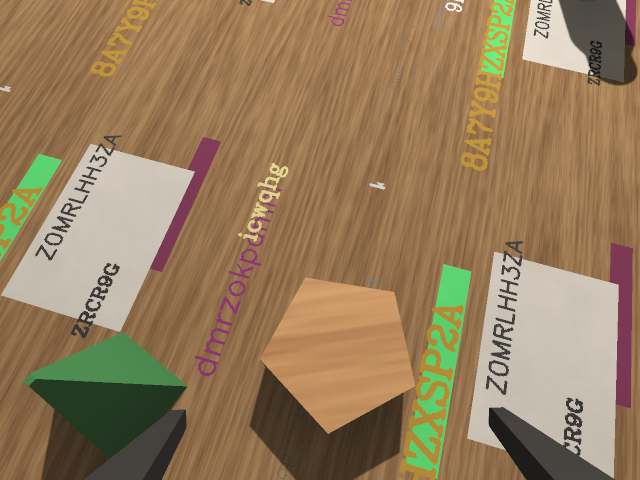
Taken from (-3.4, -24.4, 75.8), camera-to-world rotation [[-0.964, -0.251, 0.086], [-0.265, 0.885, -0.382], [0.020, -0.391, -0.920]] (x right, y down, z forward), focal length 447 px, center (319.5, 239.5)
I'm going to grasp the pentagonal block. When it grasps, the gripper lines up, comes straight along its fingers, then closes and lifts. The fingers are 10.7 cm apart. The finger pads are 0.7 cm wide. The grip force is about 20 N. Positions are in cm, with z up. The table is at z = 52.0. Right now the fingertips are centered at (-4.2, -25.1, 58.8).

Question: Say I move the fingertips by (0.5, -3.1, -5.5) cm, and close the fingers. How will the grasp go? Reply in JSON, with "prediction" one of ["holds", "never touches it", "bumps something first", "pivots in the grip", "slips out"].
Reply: {"prediction": "holds"}

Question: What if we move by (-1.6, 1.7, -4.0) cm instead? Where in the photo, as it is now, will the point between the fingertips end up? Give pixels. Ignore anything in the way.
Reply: (359, 471)

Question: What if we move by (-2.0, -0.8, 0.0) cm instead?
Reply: (398, 408)

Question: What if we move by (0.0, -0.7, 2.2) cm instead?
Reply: (348, 392)
